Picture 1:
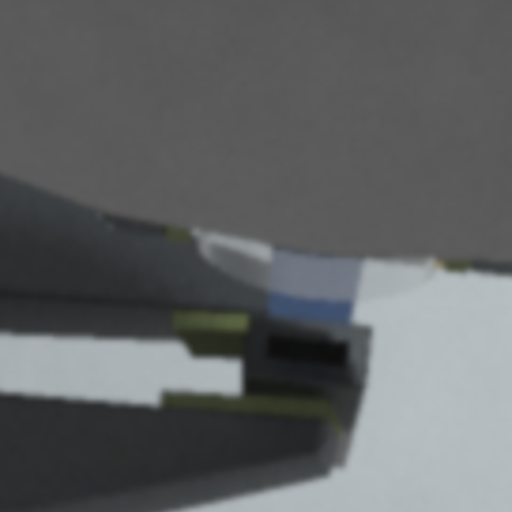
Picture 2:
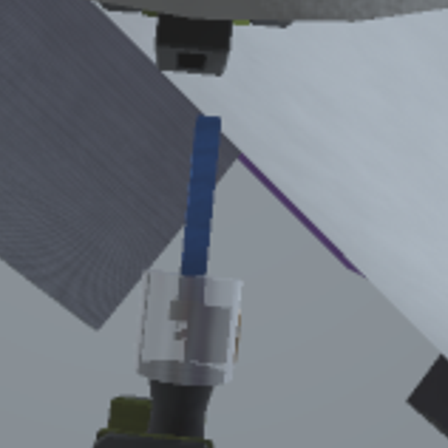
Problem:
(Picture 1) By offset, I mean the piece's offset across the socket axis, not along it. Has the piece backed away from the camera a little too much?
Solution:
Yes
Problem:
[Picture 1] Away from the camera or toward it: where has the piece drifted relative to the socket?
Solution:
Away from it
